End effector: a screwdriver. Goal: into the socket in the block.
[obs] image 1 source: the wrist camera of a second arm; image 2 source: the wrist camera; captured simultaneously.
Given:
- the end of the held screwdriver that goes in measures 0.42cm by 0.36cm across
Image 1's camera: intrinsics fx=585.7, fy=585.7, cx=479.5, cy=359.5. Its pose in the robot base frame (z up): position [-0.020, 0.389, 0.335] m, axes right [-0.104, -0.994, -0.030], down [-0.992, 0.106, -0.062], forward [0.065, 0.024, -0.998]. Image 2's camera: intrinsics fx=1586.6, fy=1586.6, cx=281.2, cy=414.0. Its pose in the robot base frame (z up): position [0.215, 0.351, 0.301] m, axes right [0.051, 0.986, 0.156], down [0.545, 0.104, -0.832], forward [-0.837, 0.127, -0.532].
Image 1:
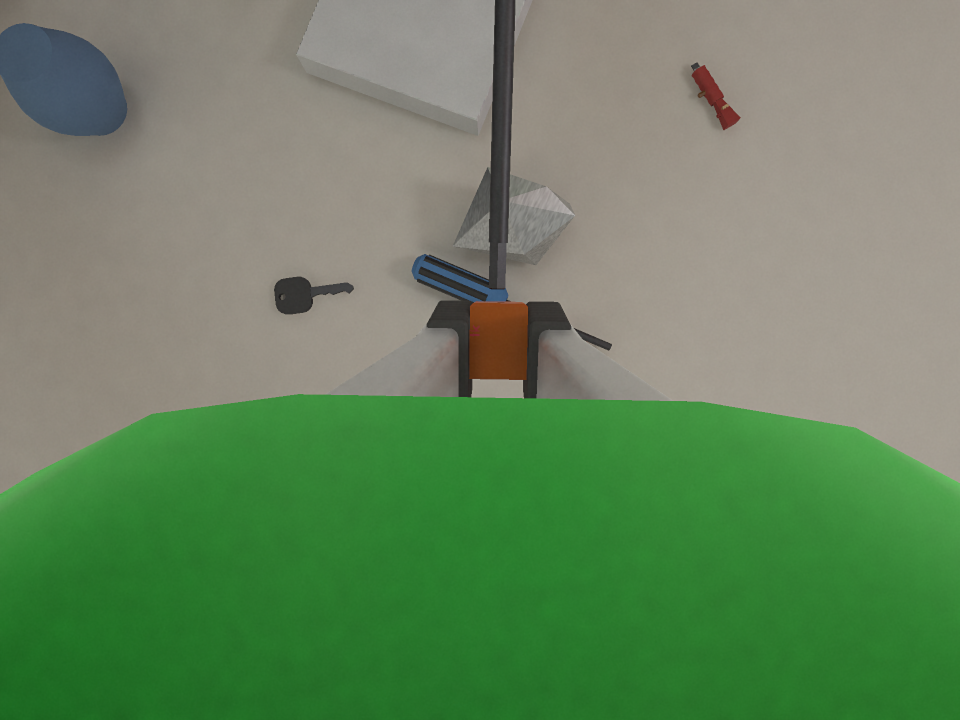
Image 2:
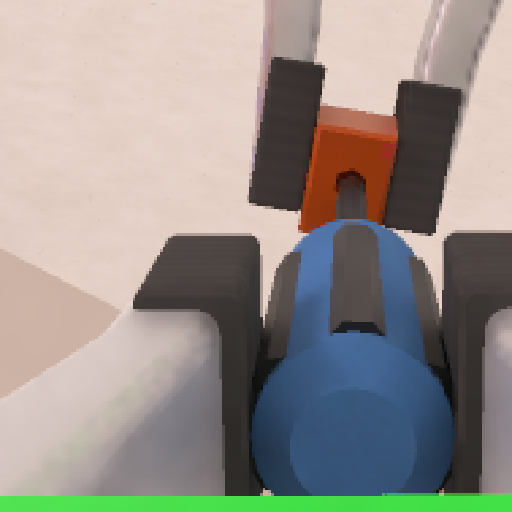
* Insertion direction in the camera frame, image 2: [0.04, -0.37, 0.93]
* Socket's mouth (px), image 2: (350, 184)
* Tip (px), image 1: (496, 289)
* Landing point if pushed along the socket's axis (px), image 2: (351, 184)
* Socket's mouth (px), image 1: (497, 302)
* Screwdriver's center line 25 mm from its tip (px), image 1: (500, 170)
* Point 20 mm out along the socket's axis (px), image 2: (350, 219)
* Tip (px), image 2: (351, 189)
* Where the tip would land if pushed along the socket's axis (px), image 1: (496, 302)
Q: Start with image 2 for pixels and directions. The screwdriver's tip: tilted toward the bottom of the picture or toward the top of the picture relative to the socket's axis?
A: Down
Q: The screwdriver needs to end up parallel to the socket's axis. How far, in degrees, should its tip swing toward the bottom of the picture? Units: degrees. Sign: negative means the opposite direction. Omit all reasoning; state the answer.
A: -4
